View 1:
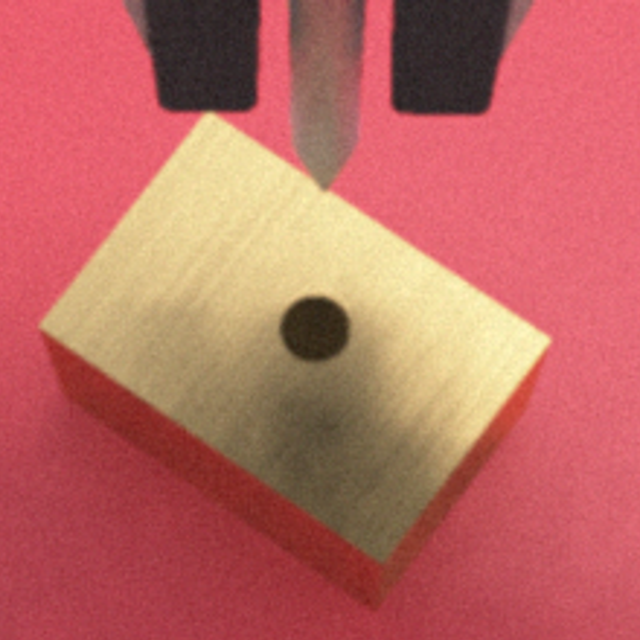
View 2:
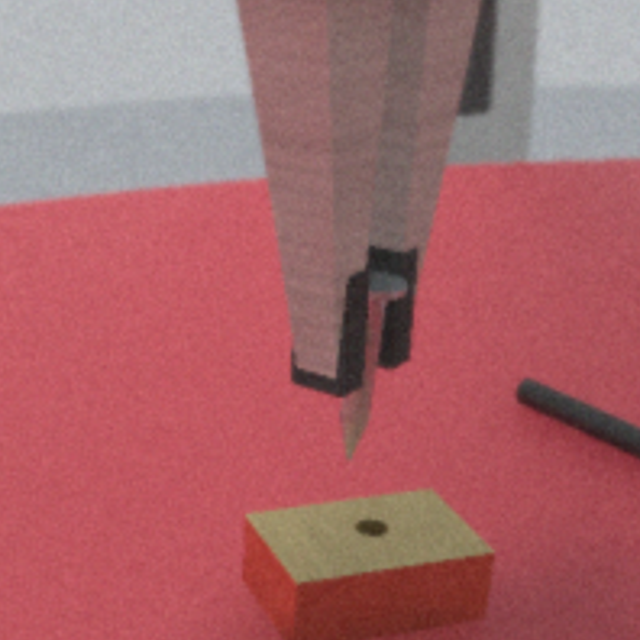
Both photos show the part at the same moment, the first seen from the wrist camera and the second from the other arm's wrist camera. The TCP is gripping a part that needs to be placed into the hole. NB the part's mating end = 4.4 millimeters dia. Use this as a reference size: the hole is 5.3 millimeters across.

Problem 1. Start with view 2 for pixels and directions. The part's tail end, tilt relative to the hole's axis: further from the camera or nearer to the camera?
Nearer
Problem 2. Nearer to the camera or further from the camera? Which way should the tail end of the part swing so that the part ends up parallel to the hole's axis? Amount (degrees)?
Further, 2 degrees
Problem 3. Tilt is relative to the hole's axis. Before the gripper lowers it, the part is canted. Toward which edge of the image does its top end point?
Right
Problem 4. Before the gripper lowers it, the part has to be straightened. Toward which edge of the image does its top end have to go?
Left
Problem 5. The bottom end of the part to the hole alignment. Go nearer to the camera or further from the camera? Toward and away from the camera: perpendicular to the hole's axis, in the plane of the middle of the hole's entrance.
Nearer
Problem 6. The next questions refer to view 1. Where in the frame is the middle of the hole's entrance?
(315,328)
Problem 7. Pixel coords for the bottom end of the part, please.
(324,188)
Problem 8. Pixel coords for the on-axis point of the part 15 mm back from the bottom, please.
(326,56)
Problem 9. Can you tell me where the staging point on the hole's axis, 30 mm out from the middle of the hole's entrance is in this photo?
(321,55)
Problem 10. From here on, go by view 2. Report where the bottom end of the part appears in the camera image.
(348,459)
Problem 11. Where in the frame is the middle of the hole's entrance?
(372,527)
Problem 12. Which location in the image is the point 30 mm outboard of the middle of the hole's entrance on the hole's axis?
(386,337)
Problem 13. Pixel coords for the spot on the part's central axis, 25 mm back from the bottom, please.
(370,301)
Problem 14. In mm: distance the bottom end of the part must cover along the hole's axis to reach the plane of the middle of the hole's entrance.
9.6 mm
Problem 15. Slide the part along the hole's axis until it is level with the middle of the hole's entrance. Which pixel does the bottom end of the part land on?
(344,516)
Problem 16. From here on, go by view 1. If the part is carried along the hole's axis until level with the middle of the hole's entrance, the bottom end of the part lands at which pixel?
(321,264)
